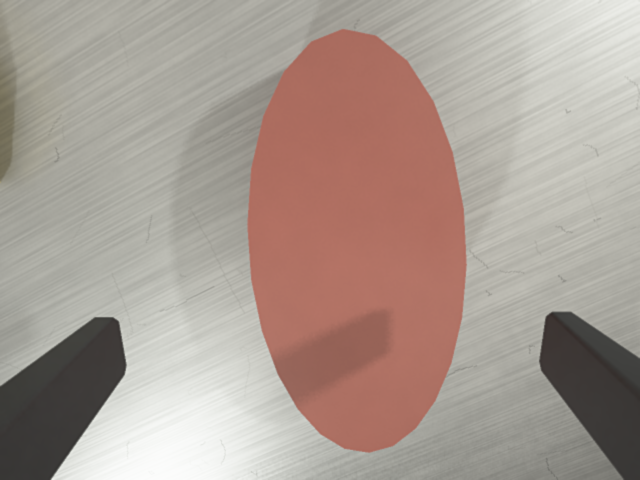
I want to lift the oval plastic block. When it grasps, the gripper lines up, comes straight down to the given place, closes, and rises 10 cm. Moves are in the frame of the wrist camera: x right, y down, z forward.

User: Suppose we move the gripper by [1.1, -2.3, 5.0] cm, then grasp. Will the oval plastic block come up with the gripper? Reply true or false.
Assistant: true

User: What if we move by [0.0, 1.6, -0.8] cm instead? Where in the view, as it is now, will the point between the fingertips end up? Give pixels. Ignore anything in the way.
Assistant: [331, 423]

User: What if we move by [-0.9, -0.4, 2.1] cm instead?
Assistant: [297, 312]

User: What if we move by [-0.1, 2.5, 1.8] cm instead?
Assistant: [325, 418]

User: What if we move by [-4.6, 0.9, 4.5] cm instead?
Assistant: [190, 337]
